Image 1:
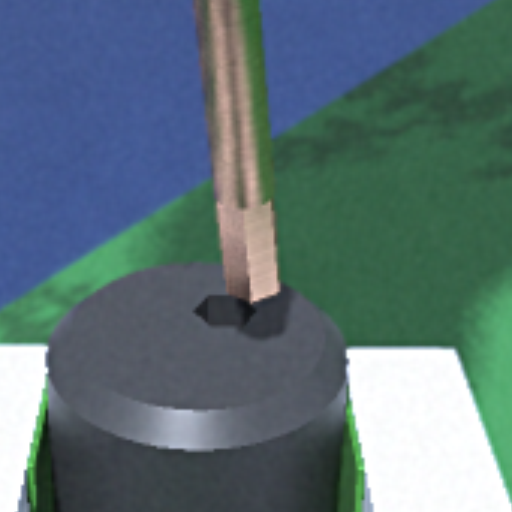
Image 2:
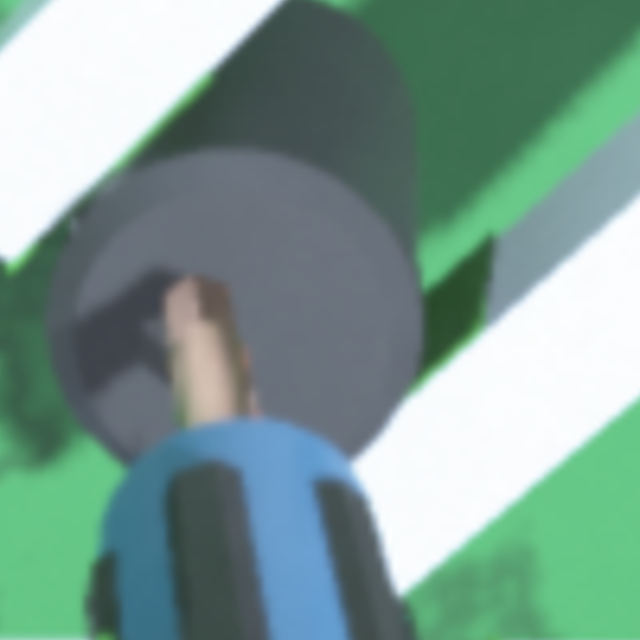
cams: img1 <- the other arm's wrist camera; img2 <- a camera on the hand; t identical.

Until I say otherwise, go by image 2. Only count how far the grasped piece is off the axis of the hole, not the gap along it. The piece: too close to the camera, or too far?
Too close
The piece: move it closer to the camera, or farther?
Farther
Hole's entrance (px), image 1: (225, 310)
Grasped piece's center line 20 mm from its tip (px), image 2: (218, 418)
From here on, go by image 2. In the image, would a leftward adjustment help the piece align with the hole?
Yes
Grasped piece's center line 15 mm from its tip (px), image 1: (239, 141)
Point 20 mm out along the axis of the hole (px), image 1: (230, 119)
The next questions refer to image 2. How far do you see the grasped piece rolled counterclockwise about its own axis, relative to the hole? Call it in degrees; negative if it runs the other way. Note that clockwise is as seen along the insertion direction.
+23
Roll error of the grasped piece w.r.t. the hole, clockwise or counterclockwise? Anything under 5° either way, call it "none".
Counterclockwise
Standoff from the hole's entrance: 0.64 cm
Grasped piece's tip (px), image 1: (253, 286)
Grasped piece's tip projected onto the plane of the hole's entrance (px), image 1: (251, 346)
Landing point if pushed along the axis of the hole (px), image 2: (205, 275)
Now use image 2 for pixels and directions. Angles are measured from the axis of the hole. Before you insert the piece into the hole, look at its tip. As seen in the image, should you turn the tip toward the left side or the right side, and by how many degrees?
The right side, 7 degrees
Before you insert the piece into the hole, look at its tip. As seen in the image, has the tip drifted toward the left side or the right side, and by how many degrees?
The left side, 7 degrees
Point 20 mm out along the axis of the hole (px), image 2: (154, 453)
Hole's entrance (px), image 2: (175, 348)
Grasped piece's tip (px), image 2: (199, 305)
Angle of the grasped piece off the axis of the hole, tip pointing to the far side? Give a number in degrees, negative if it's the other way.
0
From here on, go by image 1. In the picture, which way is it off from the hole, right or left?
right
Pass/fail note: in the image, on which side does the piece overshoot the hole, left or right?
Right
